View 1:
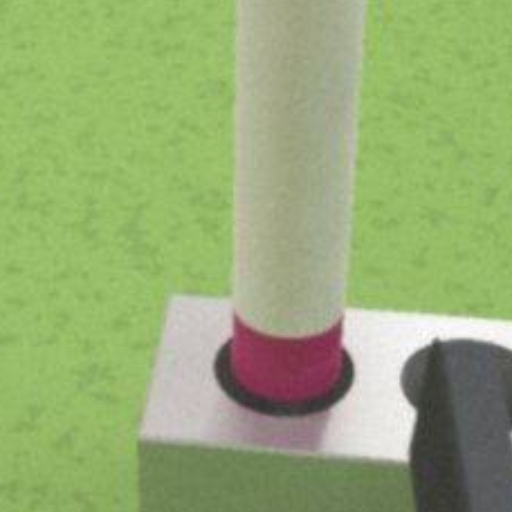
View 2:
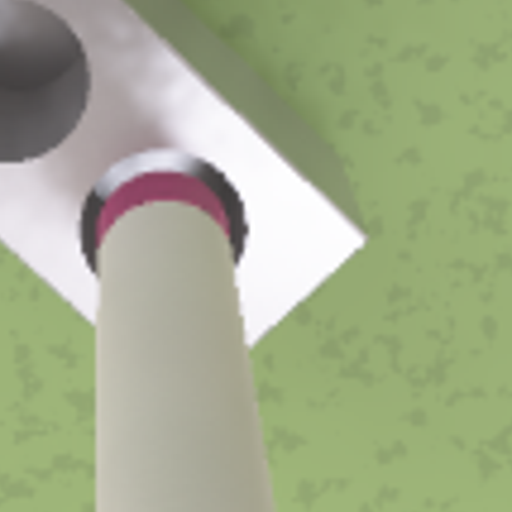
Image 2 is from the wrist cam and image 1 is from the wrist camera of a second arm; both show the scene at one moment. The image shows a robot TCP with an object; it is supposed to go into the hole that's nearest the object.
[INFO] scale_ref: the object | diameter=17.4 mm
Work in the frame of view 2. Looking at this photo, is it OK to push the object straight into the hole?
Yes. It's lined up and straight, so push it straight in.

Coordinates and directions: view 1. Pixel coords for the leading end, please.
[285, 367]

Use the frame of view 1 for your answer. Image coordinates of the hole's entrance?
[284, 368]

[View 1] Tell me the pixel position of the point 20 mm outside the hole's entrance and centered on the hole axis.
[288, 270]

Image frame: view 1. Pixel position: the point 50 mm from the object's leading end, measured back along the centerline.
[296, 105]

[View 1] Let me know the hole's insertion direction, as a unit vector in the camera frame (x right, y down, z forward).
[0.02, 0.83, 0.56]

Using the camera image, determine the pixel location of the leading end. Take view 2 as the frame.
[162, 229]

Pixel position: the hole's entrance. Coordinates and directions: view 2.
[163, 230]

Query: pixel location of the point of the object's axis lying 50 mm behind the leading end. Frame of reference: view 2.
[174, 377]

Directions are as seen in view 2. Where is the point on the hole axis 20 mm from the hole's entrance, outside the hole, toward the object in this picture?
[167, 283]

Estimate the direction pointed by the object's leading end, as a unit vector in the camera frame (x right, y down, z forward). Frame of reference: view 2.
[0.00, -0.35, 0.94]

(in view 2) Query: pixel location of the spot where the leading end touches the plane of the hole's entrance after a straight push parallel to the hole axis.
[162, 229]

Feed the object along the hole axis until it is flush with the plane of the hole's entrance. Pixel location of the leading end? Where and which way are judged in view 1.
[285, 368]
